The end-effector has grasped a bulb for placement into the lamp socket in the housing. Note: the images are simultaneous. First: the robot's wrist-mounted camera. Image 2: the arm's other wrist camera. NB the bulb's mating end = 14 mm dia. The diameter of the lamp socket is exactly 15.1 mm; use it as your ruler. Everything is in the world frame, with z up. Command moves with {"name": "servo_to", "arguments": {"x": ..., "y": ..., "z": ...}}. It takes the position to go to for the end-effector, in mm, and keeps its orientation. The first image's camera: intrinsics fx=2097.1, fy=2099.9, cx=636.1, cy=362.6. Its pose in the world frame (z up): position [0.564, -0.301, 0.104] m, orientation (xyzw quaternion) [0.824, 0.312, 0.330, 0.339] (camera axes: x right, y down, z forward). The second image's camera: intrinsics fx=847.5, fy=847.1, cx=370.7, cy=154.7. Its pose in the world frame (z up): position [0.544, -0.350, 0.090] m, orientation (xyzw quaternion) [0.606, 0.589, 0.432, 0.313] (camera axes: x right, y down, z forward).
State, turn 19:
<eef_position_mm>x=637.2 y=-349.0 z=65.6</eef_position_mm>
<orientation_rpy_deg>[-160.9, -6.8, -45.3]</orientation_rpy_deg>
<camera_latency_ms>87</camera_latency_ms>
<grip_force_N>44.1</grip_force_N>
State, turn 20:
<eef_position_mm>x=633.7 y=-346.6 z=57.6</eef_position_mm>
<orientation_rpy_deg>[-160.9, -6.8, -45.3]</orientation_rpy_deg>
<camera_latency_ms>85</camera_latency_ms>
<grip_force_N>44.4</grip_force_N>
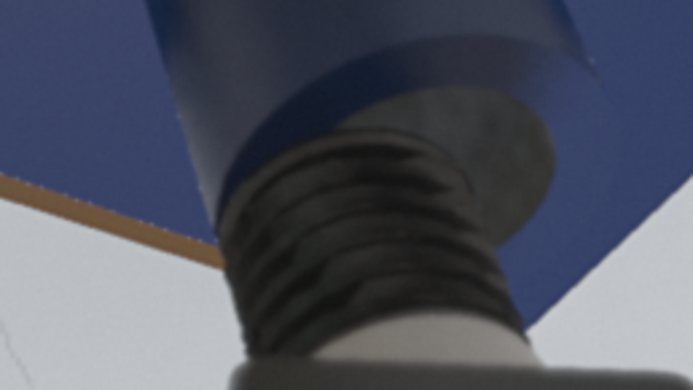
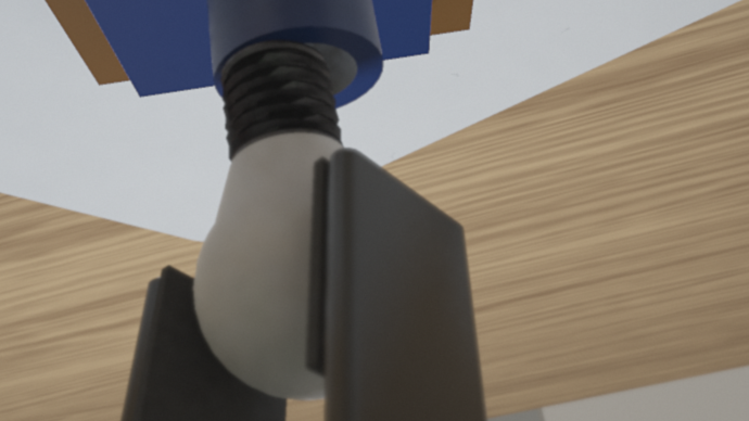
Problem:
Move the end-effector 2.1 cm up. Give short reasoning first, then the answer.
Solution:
Now at x=633.7 y=-346.6 z=57.6
Move by x=0.0 y=0.0 z=21.0
x: 633.7 + 0.0 = 633.7
y: -346.6 + 0.0 = -346.6
z: 57.6 + 21.0 = 78.6
Final answer: {"name": "servo_to", "arguments": {"x": 633.7, "y": -346.6, "z": 78.6}}
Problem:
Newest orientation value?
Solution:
[-160.9, -6.8, -45.3]
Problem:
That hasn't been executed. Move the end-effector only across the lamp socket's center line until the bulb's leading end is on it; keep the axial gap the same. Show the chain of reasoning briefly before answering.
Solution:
Now at x=633.7 y=-346.6 z=57.6
Move by x=2.8 y=3.3 z=0.0
x: 633.7 + 2.8 = 636.5
y: -346.6 + 3.3 = -343.3
z: 57.6 + 0.0 = 57.6
Final answer: {"name": "servo_to", "arguments": {"x": 636.5, "y": -343.3, "z": 57.6}}
